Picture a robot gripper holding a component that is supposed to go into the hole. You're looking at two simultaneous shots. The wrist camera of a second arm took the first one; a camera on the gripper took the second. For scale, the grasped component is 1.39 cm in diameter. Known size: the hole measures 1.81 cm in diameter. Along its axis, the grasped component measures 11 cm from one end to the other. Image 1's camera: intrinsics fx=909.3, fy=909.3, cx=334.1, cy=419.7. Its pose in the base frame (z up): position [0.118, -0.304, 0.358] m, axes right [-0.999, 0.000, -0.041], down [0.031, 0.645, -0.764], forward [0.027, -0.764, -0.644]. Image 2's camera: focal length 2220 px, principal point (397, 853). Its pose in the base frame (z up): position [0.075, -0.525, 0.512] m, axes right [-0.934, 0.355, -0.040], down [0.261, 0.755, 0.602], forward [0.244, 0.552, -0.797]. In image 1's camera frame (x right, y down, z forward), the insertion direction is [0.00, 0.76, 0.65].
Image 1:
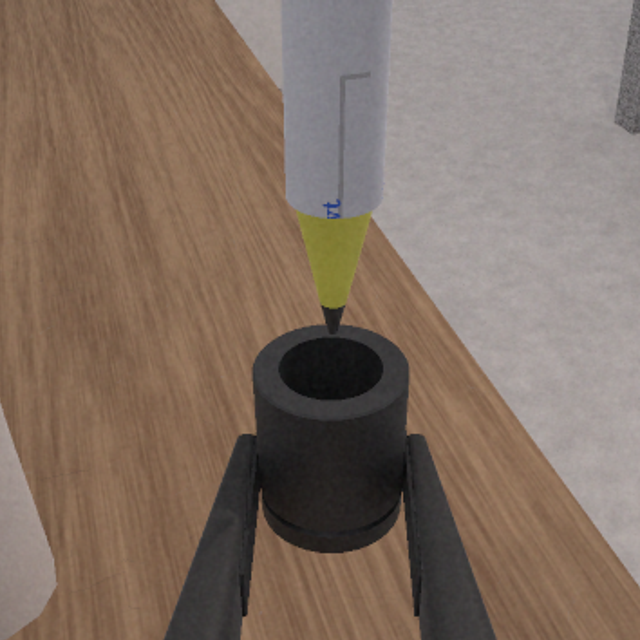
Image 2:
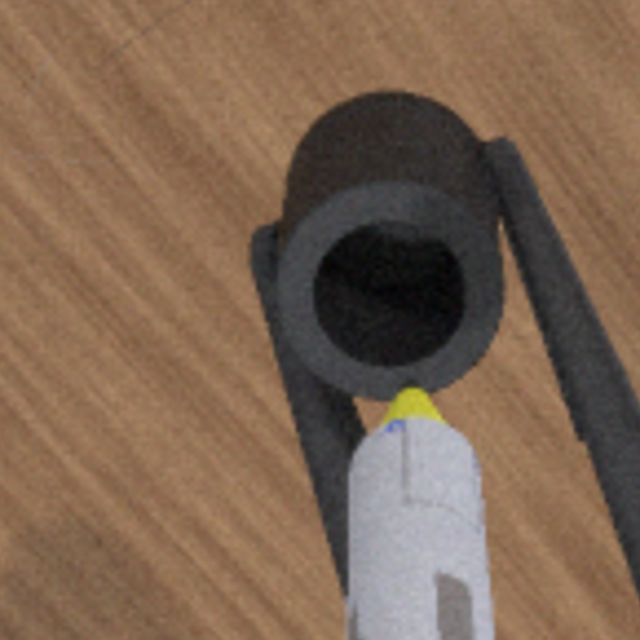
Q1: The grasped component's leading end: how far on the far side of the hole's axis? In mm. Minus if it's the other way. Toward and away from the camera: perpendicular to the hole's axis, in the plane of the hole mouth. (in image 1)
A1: -6.2
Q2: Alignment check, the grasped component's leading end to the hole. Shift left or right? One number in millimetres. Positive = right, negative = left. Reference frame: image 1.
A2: -0.3
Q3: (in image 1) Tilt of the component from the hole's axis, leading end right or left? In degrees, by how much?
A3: 0.6° left
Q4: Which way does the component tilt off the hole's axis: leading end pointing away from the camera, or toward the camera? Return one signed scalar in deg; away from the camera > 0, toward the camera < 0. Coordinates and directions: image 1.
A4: 0.1
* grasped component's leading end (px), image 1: (332, 332)
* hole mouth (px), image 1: (330, 367)
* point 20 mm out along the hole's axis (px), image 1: (330, 266)
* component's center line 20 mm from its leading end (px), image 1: (334, 218)
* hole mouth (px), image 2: (389, 295)
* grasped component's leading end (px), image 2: (411, 383)
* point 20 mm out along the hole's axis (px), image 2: (388, 366)
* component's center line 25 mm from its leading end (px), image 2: (414, 482)
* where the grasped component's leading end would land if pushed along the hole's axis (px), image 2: (410, 341)
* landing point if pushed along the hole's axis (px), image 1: (332, 389)
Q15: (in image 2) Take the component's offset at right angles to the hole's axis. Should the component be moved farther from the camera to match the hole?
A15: No
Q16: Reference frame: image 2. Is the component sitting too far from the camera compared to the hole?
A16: Yes
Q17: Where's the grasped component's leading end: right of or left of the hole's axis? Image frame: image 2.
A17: right
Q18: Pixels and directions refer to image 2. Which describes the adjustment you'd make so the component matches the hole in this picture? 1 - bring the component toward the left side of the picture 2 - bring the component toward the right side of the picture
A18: 1
